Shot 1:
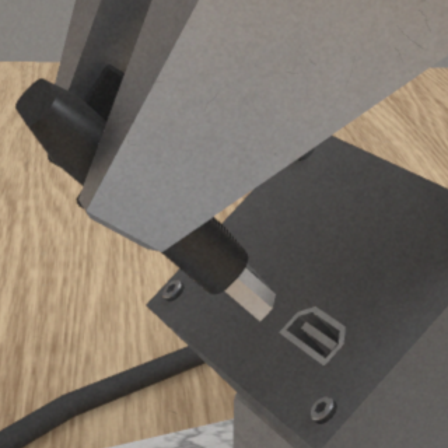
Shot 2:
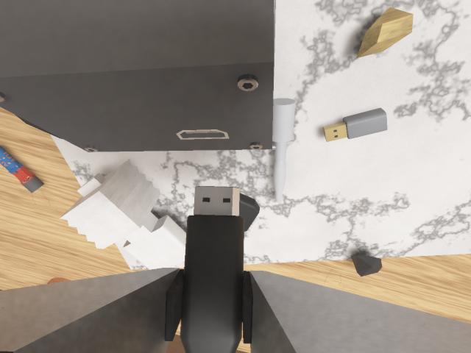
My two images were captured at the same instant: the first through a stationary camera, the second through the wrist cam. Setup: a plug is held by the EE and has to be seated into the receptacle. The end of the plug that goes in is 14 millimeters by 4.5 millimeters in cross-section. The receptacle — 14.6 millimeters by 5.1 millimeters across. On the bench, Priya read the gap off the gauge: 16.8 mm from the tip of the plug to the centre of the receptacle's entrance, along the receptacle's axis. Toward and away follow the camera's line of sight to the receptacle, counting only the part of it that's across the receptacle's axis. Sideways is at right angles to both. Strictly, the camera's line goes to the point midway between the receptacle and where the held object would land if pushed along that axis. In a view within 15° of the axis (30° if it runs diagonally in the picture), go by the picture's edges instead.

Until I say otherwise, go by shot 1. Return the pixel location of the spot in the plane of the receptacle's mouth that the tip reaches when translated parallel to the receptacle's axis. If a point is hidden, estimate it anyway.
[318, 356]
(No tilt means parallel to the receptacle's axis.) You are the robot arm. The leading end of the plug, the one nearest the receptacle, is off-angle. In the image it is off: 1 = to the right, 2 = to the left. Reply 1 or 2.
1
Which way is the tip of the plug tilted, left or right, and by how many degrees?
Right, 4 degrees
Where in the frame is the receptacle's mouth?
[315, 332]
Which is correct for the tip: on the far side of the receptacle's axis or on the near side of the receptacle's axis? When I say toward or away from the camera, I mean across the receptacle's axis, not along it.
near side
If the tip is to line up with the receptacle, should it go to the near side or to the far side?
far side
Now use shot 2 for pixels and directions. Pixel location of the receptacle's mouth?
[202, 134]
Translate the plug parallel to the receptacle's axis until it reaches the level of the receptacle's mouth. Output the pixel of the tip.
[219, 137]
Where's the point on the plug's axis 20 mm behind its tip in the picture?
[214, 252]
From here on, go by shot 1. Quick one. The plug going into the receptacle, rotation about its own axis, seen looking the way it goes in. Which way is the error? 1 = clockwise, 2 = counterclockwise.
1
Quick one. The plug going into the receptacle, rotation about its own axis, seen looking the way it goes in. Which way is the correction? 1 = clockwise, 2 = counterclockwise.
2
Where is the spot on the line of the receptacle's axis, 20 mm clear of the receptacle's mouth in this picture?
[242, 258]
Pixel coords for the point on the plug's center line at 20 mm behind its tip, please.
[170, 218]
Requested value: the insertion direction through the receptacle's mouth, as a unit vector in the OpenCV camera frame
[0.58, 0.66, 0.48]
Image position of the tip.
[256, 293]
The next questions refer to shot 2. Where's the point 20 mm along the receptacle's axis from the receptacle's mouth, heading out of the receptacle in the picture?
[197, 195]
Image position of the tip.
[217, 187]
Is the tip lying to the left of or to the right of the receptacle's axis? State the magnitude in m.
0.006 m right
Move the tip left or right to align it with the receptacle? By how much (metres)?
0.006 m left
